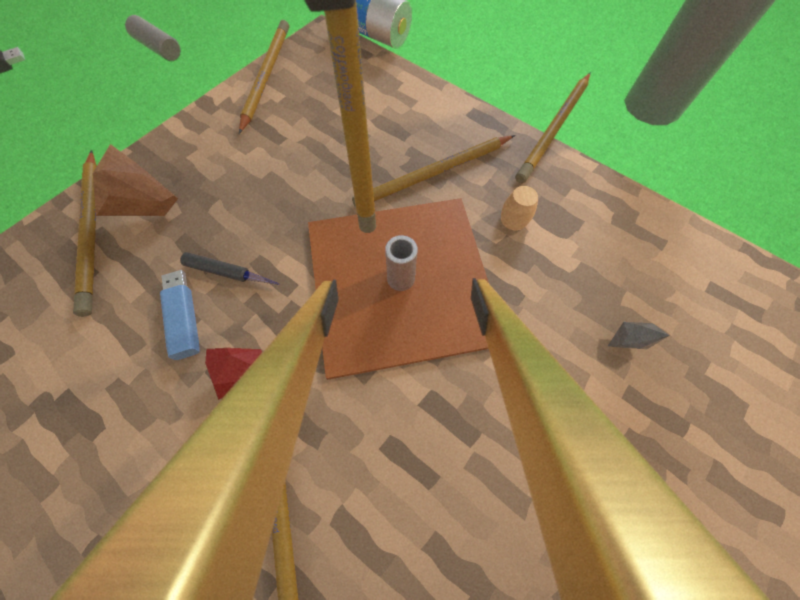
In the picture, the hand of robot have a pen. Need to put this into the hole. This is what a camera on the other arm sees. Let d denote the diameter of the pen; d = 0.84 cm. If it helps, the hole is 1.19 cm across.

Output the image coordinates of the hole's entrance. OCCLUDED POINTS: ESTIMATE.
(401, 248)
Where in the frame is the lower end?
(367, 227)
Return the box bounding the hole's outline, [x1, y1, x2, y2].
[390, 239, 412, 258]
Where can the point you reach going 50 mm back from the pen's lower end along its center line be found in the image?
(357, 146)
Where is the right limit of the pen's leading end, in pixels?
(374, 226)
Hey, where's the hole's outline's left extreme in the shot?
(390, 249)
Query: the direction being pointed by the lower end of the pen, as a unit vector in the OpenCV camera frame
[-0.01, 0.41, 0.91]
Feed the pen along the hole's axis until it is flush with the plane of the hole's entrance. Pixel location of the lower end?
(370, 243)
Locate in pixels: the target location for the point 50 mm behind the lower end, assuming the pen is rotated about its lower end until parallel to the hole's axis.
(357, 147)
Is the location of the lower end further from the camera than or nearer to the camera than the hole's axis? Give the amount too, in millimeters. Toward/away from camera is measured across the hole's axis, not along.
further, 5 mm
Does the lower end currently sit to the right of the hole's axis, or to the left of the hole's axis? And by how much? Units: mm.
left, 16 mm
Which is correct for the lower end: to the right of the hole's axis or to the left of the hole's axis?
left
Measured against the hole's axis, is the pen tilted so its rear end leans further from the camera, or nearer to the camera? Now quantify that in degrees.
further, 1.0°
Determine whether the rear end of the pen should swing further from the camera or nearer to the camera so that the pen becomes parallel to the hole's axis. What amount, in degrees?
nearer, 1.0°
